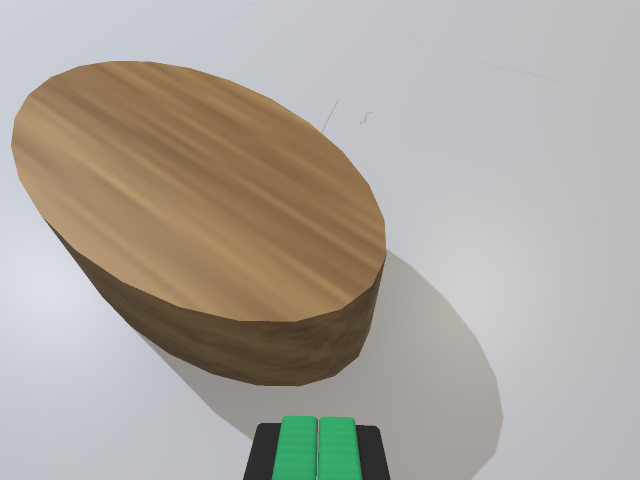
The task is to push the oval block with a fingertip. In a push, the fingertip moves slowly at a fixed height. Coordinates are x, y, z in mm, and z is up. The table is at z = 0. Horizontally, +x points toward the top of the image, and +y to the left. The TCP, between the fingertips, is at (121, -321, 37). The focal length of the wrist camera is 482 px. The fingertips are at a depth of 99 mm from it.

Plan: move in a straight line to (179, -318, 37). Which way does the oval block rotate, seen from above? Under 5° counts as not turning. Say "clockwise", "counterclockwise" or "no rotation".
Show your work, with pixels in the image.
The push goes from (317, 459) to (307, 229).
In the image, it goes mostly up.
The center of mass is at (200, 213). Projected to the push's height, it's at (190, 181).
The push's line passes right of the center of mass.
Pushing up, right of the center of mass, turns it counterclockwise.
Answer: counterclockwise

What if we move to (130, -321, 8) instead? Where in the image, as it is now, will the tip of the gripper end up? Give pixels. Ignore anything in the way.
(317, 445)

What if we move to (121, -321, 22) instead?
(317, 472)
